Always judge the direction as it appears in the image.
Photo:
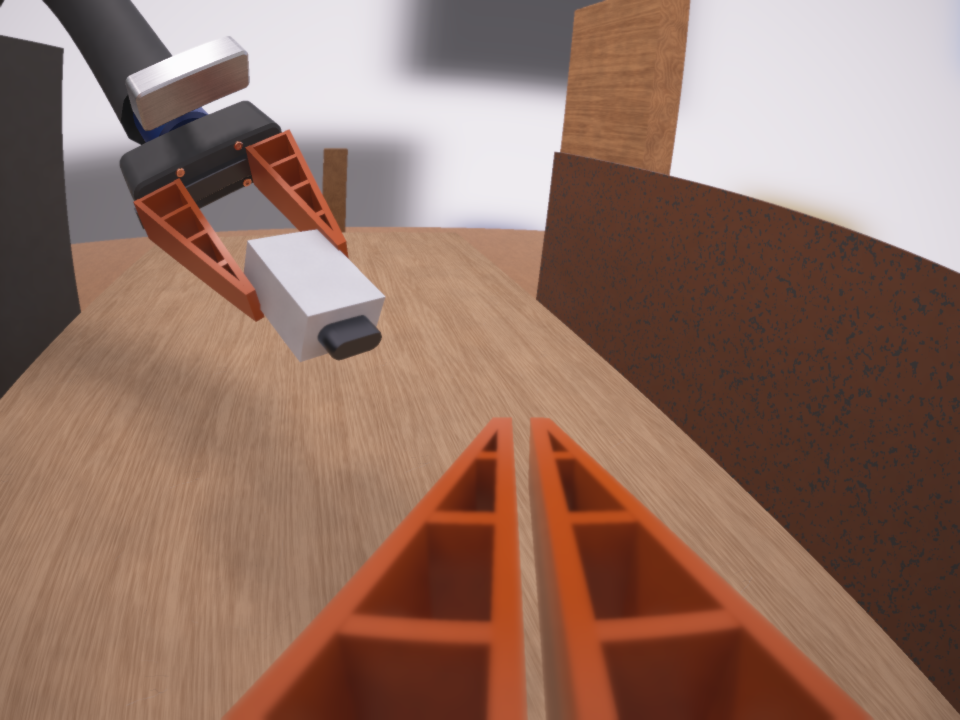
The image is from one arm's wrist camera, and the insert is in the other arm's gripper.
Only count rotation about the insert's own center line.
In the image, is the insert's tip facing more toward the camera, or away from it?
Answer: toward

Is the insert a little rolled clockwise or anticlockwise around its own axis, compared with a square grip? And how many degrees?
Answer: clockwise, 21.1°
